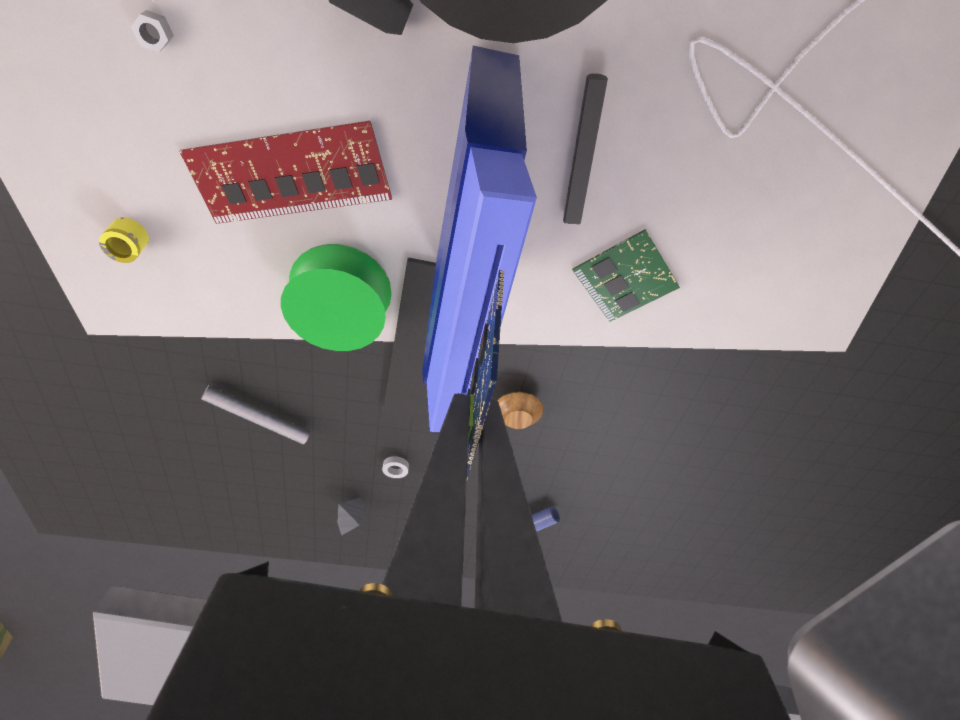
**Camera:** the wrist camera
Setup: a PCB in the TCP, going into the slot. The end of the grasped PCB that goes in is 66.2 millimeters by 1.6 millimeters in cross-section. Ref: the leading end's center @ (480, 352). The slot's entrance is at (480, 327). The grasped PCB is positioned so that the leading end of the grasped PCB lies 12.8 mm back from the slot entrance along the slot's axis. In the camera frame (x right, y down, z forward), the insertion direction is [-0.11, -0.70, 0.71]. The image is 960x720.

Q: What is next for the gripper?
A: Tilt the PCB's tail end 10° right and 3° away from the camera, pivoting on its leading end. Move the PCB 0.0014 m right and 0.0009 m away from the camera. Then slide it straight in.

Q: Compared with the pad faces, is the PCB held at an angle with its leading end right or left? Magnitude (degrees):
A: 0°
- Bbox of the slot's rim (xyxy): [461, 247, 503, 392]
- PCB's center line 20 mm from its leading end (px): (475, 396)
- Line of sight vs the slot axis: 42°
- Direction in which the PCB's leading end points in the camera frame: [0.07, -0.68, 0.73]
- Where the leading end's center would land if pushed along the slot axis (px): (476, 326)
